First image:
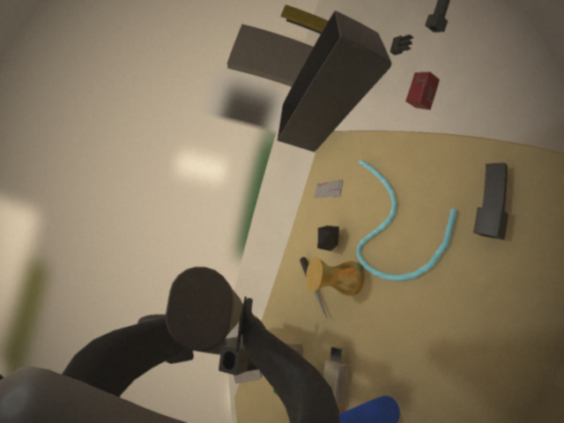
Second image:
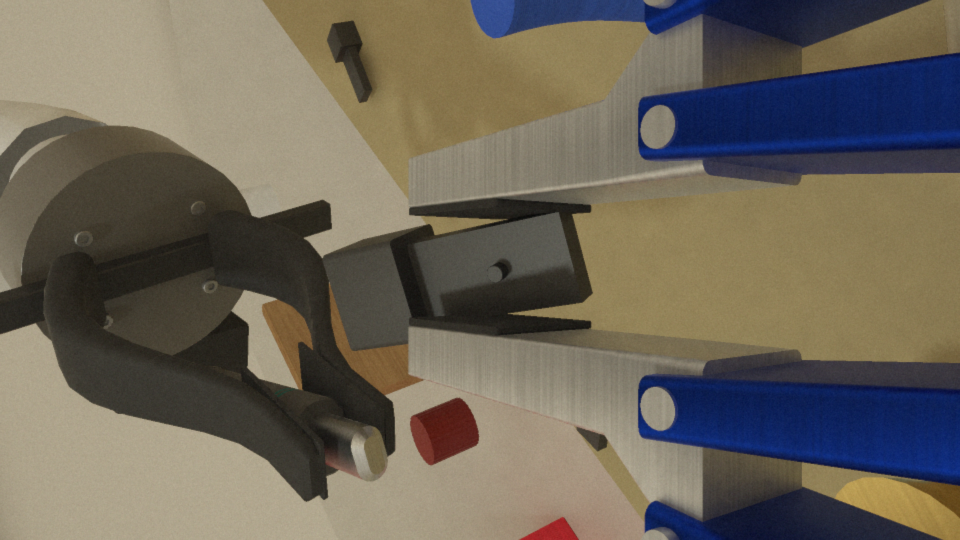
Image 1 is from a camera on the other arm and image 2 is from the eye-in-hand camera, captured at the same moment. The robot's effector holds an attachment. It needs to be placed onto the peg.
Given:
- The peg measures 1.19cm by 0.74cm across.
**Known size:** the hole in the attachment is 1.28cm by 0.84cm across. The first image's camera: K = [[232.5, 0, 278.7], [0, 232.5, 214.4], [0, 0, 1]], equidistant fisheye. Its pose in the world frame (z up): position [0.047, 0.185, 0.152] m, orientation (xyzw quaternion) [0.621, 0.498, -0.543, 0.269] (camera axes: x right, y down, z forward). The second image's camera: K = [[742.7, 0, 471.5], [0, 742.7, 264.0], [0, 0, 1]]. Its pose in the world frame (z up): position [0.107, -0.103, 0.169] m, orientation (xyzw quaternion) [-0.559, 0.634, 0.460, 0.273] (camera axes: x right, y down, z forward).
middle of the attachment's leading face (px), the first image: (229, 360)
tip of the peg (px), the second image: (374, 455)
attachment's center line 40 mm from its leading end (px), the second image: (549, 258)
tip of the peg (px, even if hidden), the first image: (231, 309)
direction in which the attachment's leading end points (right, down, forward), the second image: [-0.84, 0.16, 0.51]
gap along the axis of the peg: 9 mm
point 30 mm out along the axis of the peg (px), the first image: (234, 309)

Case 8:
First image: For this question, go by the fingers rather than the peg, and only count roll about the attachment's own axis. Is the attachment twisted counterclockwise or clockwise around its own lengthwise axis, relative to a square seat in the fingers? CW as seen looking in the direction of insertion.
counterclockwise
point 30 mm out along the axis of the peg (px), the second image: (465, 488)

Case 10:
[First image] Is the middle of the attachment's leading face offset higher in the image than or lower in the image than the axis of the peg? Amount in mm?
lower, 35 mm

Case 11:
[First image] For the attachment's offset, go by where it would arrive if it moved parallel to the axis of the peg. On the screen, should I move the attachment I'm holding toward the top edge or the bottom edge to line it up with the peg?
top
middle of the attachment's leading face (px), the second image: (358, 293)
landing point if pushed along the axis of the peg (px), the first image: (227, 363)
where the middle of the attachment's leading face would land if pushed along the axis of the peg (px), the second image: (334, 292)

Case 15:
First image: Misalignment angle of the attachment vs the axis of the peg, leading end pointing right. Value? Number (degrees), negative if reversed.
-21

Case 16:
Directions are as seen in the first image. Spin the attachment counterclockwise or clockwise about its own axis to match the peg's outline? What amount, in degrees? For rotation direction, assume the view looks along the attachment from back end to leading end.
0 degrees

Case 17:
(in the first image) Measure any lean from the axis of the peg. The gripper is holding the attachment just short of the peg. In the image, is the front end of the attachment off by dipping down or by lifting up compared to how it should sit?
up

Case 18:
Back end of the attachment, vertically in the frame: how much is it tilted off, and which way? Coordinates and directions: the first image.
5°, down
